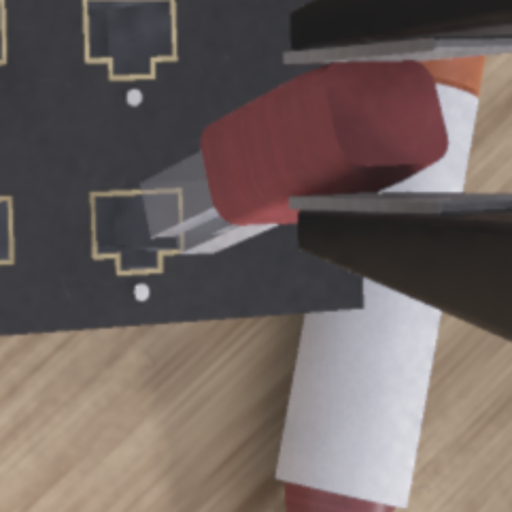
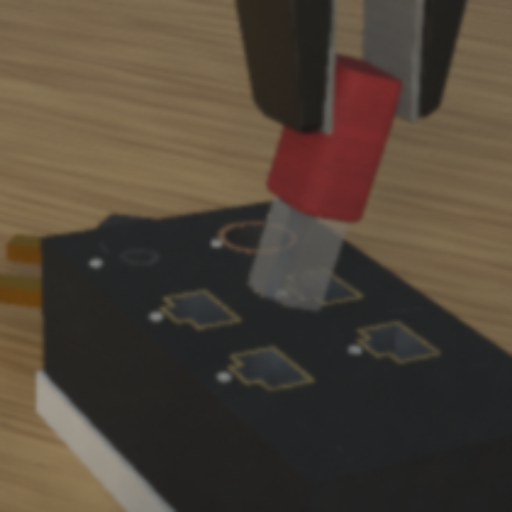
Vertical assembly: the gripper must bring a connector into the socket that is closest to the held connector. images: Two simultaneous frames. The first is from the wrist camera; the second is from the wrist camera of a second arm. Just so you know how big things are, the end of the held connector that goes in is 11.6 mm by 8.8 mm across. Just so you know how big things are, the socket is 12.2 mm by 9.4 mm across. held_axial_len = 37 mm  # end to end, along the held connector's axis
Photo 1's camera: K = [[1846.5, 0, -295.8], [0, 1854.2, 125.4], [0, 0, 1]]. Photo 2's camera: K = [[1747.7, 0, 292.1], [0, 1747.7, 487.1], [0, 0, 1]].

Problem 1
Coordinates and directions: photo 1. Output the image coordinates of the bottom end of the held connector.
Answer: [186, 208]
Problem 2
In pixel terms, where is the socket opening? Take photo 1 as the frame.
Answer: [137, 223]
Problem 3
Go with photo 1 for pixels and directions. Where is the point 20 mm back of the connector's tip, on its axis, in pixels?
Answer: [285, 160]
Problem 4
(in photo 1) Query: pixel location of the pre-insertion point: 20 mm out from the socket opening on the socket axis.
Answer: [234, 227]
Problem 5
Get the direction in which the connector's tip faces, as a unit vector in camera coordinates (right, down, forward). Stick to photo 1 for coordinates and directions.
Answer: [-0.31, 0.30, 0.90]
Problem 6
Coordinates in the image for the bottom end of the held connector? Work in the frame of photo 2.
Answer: [284, 295]
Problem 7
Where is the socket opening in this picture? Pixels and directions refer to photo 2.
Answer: [271, 368]
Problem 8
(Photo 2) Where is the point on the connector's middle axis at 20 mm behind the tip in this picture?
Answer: [321, 174]
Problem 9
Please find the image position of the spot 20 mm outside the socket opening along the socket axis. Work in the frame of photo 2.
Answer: [277, 252]
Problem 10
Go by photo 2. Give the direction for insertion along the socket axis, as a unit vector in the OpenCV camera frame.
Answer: [-0.06, 0.86, 0.51]
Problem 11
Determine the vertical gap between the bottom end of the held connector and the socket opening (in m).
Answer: 0.0120
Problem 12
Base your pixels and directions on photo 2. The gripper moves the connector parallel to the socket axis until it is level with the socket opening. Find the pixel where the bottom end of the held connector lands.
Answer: [280, 363]
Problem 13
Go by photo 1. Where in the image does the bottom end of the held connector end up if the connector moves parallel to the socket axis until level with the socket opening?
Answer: [130, 207]
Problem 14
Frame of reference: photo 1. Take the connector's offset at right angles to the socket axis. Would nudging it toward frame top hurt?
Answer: Yes
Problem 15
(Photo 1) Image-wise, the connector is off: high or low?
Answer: High
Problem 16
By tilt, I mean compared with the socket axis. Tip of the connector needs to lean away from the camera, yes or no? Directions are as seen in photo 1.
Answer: No
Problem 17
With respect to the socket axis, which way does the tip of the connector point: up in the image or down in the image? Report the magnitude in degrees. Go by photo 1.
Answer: 16° down
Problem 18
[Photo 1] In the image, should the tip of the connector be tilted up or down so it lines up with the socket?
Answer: up
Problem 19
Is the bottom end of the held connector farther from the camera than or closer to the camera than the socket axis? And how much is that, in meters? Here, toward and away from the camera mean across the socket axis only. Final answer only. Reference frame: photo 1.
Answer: 0.0011 m closer
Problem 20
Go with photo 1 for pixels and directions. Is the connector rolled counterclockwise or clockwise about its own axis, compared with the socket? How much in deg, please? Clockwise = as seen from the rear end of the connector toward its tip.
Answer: 0°
